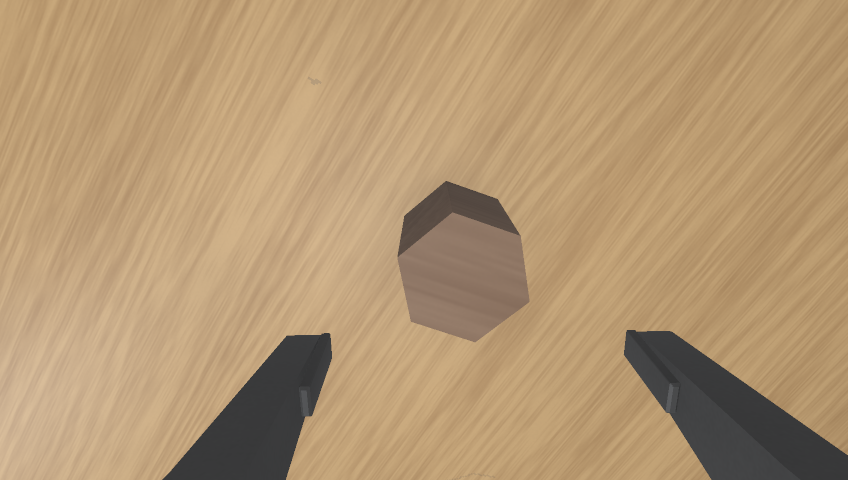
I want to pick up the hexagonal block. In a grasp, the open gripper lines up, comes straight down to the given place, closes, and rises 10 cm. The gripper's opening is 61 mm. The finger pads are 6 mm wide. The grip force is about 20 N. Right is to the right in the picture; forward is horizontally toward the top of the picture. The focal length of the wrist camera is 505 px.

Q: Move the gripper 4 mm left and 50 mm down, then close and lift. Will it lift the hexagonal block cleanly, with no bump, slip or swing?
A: Yes
